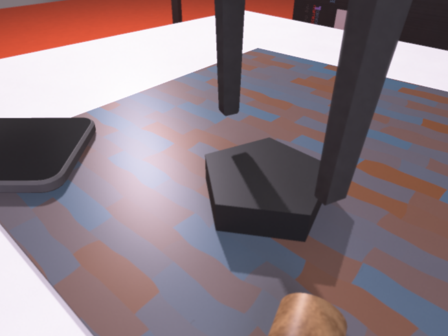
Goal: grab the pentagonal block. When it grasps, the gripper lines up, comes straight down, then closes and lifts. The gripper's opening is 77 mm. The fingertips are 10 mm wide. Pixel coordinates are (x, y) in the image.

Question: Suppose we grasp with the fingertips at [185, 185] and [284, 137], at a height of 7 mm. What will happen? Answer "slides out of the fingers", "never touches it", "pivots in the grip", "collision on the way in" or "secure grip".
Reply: slides out of the fingers
